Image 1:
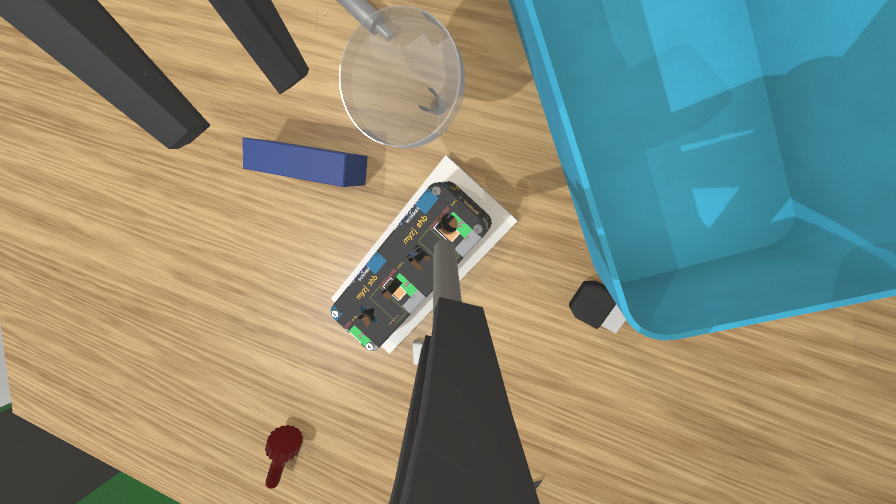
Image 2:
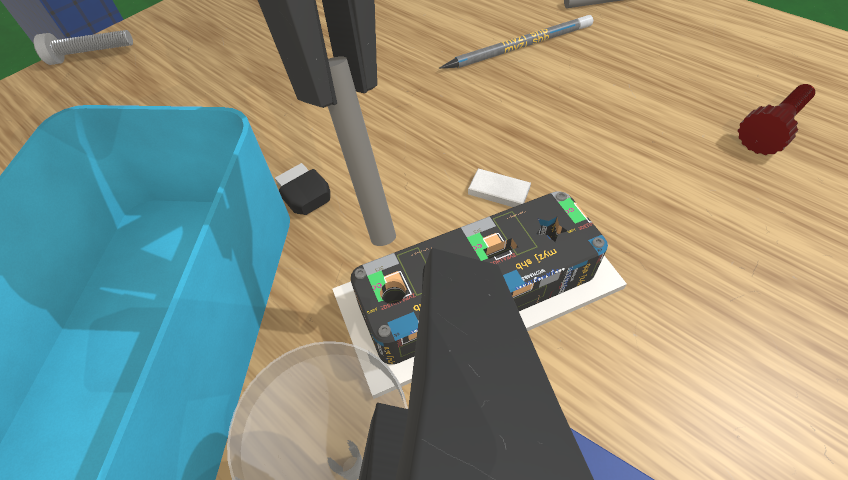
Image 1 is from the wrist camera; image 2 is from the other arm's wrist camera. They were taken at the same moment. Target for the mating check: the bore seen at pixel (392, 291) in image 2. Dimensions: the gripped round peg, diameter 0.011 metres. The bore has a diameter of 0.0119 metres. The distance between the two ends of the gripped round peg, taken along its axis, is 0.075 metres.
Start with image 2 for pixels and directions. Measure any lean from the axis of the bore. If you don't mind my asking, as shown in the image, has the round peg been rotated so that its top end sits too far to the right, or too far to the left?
Its top end sits 5° too far to the left.

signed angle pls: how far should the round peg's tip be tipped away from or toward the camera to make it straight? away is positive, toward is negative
+19°

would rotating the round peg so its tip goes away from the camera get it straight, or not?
yes

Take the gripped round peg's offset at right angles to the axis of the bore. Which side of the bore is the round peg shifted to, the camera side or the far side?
The far side, 10.0 mm.
